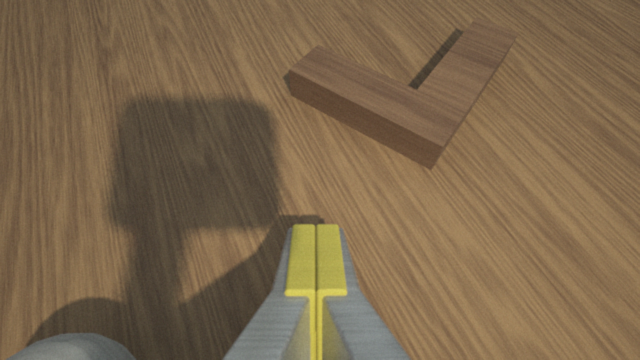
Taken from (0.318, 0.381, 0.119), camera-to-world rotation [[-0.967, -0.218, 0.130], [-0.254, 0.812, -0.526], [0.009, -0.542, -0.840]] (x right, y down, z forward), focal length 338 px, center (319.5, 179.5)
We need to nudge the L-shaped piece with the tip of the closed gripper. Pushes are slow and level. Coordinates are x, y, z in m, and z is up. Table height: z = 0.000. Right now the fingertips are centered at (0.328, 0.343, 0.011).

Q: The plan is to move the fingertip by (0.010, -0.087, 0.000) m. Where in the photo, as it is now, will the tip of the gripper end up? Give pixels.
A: (344, 78)

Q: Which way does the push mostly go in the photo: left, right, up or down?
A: up

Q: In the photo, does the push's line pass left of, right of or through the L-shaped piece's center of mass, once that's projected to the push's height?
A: Left of it

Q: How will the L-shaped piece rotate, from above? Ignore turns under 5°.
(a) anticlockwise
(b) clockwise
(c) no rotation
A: b

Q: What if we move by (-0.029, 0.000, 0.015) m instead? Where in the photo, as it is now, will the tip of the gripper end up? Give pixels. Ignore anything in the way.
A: (415, 263)

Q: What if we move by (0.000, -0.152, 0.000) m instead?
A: (385, 7)

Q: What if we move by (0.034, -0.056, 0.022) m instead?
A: (268, 75)

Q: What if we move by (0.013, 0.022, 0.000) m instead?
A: (254, 311)

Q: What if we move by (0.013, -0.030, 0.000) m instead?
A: (302, 173)

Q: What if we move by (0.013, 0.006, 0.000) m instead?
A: (272, 263)
